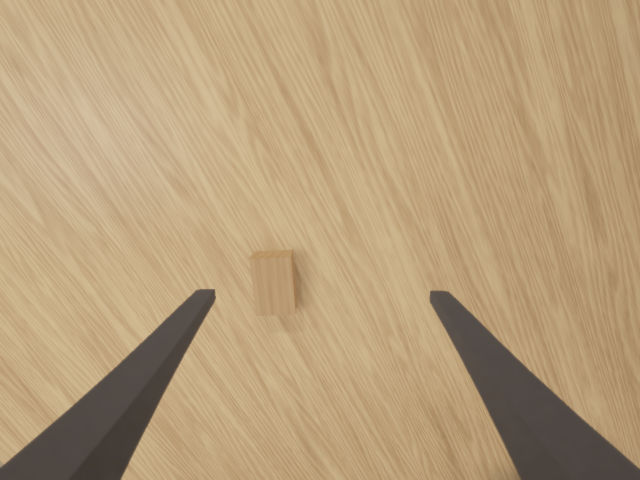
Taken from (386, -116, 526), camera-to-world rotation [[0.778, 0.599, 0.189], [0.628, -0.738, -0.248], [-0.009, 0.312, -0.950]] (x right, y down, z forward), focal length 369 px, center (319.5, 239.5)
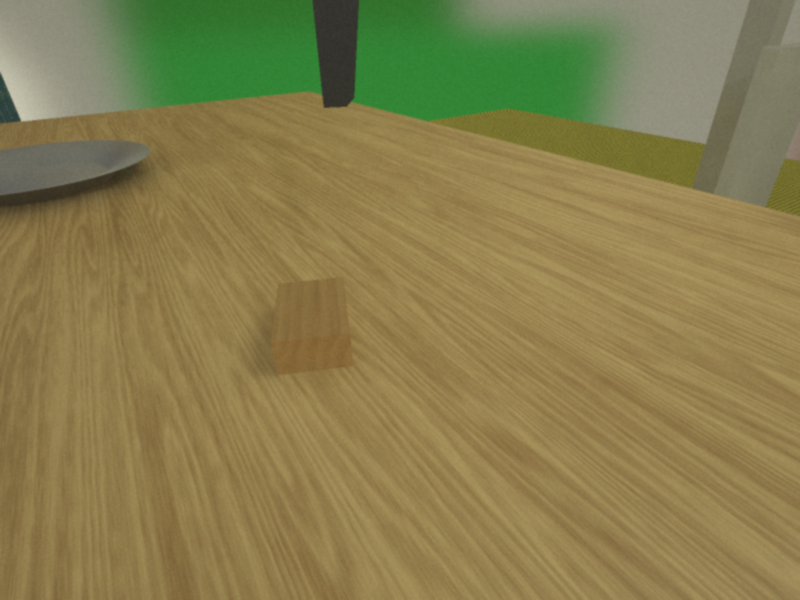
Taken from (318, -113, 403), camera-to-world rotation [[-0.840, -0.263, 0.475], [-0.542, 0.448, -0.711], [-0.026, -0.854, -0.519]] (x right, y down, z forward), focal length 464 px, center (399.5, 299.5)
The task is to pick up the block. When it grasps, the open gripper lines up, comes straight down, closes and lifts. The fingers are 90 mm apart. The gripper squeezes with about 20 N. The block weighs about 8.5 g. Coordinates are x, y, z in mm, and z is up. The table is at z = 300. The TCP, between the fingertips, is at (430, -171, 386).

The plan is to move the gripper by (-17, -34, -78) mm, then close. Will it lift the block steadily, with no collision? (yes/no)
yes

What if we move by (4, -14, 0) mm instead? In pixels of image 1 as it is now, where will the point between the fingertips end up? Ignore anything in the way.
(308, 321)

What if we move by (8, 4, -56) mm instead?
(339, 252)

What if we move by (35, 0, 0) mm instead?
(384, 340)

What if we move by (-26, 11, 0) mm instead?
(290, 238)
